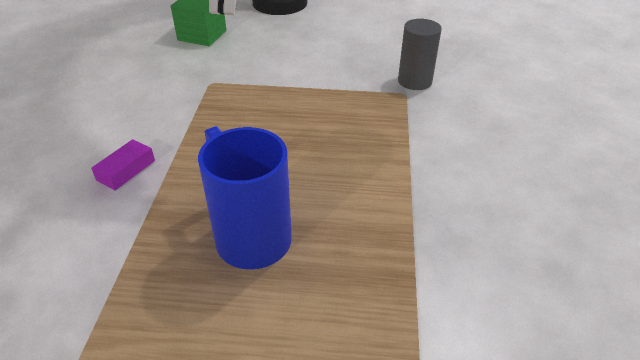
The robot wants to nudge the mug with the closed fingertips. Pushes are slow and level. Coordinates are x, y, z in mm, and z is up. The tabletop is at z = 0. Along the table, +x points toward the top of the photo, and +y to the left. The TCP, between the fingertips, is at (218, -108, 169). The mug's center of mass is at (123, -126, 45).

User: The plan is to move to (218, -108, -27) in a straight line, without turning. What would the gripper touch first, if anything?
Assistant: The table
